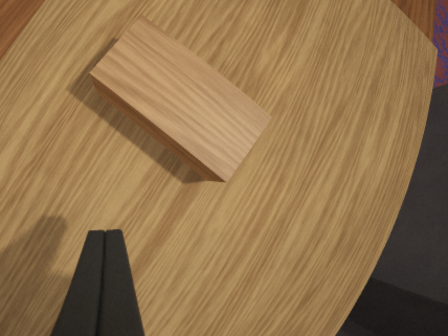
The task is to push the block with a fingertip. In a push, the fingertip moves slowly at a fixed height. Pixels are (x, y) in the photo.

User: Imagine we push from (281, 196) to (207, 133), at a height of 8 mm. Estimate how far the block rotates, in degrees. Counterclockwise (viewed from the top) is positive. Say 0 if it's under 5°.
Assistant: 0
